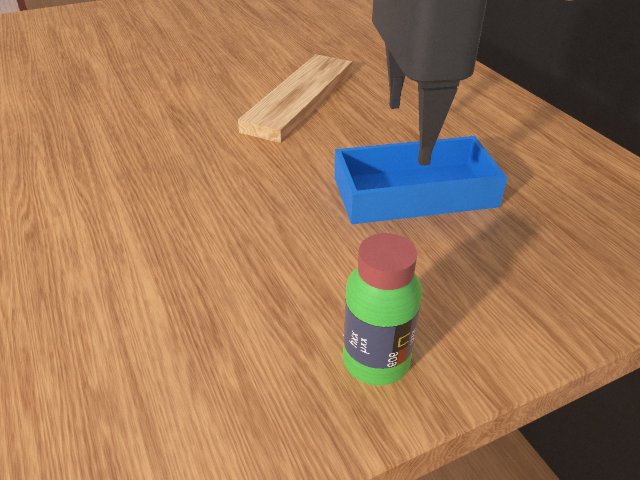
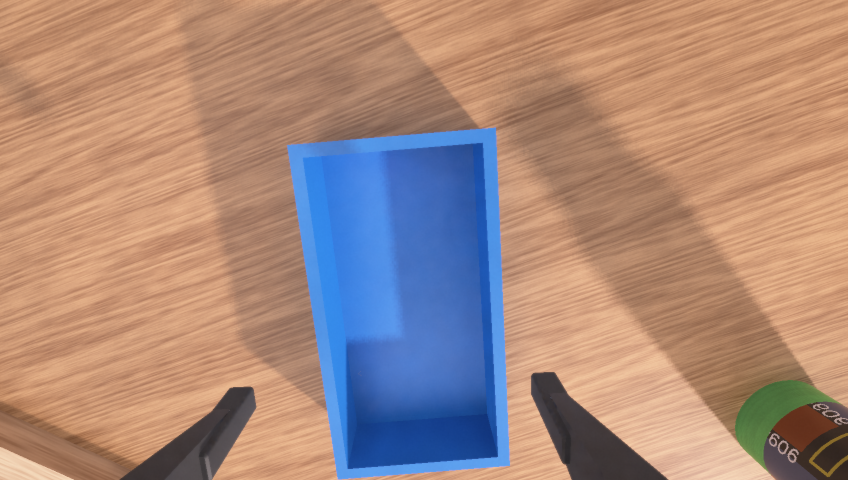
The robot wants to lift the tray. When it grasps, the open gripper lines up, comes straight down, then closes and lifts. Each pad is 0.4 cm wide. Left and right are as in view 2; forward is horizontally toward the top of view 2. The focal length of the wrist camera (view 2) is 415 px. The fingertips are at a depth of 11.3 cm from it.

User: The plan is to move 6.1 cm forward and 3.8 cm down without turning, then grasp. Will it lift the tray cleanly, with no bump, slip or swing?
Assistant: Yes

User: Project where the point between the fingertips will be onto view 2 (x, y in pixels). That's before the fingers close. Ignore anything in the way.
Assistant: [395, 157]

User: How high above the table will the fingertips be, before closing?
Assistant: 1.3 cm
